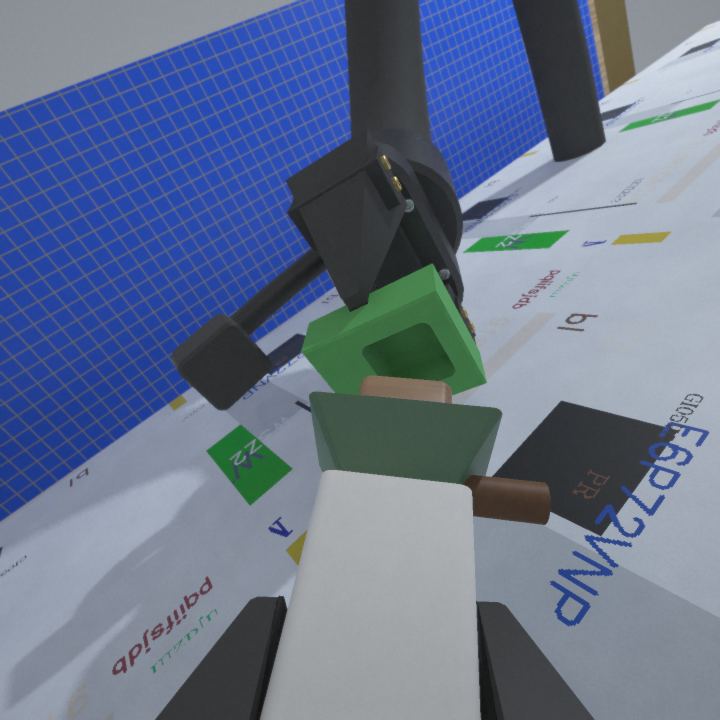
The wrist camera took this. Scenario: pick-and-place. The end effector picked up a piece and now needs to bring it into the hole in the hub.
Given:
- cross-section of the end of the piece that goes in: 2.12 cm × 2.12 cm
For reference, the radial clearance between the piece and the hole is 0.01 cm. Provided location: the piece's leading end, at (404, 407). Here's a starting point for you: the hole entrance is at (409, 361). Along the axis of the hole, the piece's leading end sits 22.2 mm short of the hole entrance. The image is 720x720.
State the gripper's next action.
Swing the piece's back end 5 deg to the right and 3 deg toward the viewer, pivoting on its leading end. Turn it 29 deg anticlockwise, as seen from its back end. Move the piece 1 mm to the right and 3 mm away from the viewer. Then slide it straight in.

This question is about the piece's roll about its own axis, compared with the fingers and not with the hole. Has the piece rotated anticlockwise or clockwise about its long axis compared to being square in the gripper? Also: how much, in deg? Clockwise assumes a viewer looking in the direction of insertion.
0 deg

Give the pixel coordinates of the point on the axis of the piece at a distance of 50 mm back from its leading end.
(381, 631)

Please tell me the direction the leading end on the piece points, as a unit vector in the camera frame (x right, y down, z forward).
[0.15, -0.66, 0.73]

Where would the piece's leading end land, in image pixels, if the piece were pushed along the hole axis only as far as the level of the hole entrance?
(403, 352)
